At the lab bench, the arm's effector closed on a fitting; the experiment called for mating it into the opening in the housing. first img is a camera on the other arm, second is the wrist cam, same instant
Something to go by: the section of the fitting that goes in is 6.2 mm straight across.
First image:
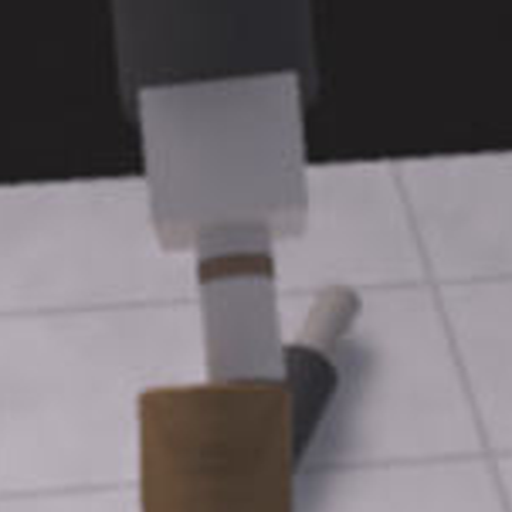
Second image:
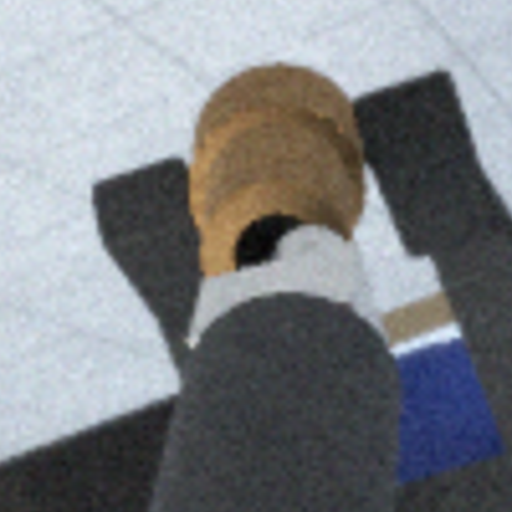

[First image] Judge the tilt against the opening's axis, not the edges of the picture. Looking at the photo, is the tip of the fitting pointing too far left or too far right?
It's pointing too far right.
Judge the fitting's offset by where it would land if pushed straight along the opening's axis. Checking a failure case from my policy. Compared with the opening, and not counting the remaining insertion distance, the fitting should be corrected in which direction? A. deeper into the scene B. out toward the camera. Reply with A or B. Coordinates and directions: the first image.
A
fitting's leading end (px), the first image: (246,383)
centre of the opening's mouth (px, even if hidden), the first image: (214,389)
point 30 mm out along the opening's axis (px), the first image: (206,19)
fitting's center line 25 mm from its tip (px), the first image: (217,74)
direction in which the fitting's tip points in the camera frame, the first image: [0.09, 1.00, -0.02]
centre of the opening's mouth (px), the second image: (276,254)
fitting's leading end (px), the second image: (312,260)
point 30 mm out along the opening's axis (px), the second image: (274,432)
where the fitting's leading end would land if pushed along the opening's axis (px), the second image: (312,258)
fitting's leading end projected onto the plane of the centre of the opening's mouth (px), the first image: (246,387)
